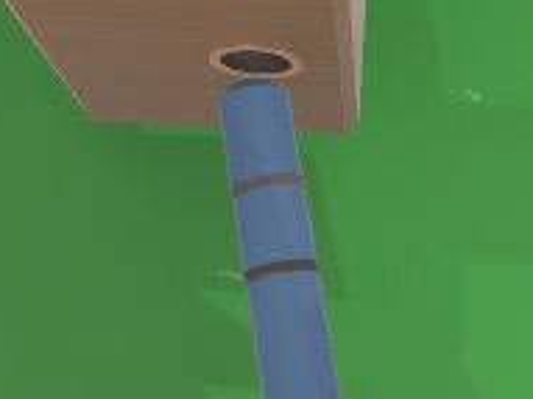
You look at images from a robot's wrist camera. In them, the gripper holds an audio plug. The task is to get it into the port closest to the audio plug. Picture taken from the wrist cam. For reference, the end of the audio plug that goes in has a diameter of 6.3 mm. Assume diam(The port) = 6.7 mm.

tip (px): (251, 87)
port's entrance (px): (255, 62)
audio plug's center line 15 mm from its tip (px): (277, 251)
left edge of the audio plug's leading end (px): (226, 90)
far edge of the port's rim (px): (254, 73)
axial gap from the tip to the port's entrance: 2.9 mm
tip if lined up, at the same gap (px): (253, 92)
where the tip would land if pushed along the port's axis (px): (253, 57)
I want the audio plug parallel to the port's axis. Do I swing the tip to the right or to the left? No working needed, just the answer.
right
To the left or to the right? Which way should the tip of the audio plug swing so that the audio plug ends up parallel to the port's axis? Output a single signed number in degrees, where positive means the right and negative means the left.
13.5
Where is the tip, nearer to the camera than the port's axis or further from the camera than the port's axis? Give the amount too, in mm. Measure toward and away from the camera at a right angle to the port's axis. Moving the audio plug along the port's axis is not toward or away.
1.5 mm nearer
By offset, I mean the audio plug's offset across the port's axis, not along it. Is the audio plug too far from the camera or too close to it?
Too close to the camera, by 1.5 mm.
